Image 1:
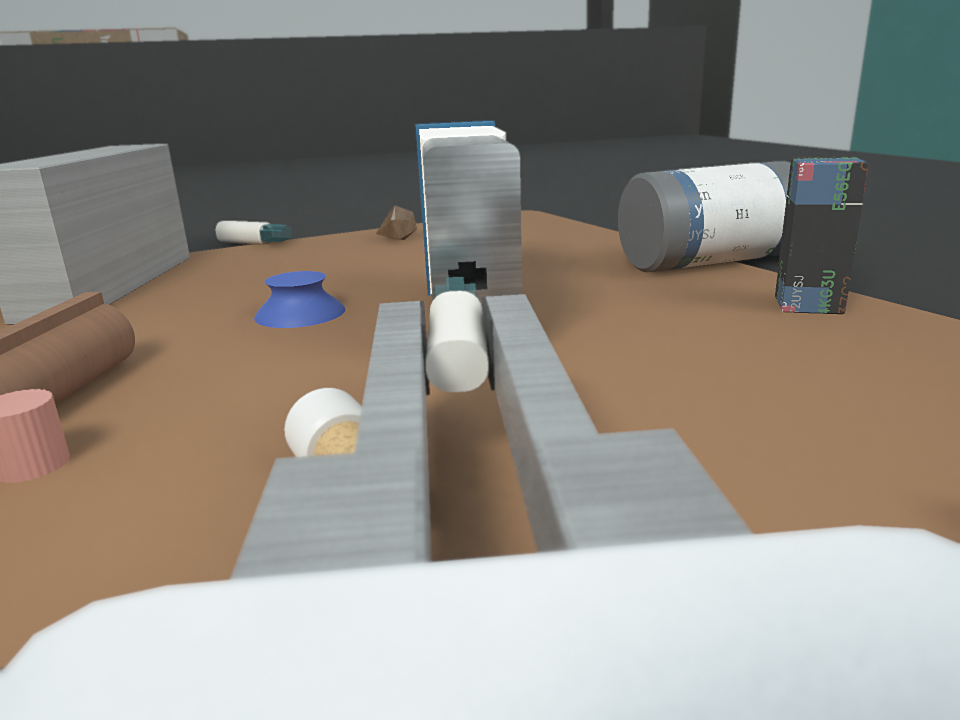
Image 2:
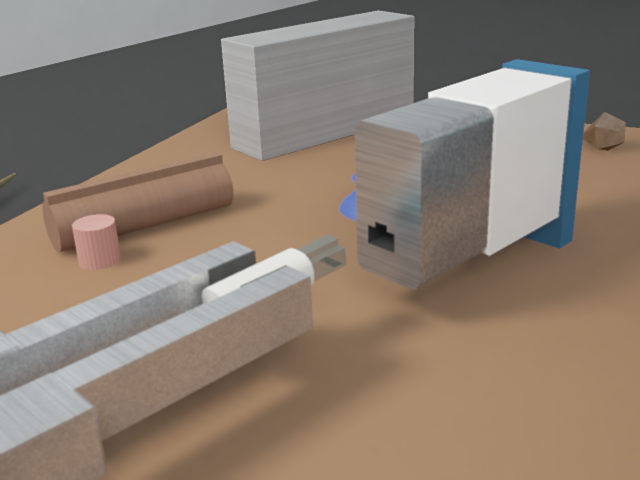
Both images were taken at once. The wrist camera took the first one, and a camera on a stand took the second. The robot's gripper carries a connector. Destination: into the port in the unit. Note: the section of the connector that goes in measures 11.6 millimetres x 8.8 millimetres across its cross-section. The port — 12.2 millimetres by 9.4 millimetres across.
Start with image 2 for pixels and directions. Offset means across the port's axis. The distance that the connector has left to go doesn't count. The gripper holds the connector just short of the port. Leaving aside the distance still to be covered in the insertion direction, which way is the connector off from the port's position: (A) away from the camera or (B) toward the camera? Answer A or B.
A

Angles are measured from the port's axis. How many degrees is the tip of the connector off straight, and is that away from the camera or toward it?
4°, toward the camera

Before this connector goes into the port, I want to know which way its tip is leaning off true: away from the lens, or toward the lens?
Toward the lens

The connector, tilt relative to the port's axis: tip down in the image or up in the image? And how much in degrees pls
1 degree up
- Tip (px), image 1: x=455, y=294
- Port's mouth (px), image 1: x=467, y=279
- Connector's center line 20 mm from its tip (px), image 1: x=456, y=320
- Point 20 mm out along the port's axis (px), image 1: x=472, y=297
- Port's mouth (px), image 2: x=380, y=238
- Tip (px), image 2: x=334, y=250
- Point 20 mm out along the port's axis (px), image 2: x=340, y=258
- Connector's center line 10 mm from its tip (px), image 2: x=312, y=261
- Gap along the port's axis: 17.9 mm
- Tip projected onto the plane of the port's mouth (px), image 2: x=370, y=234
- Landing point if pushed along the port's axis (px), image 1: x=452, y=279
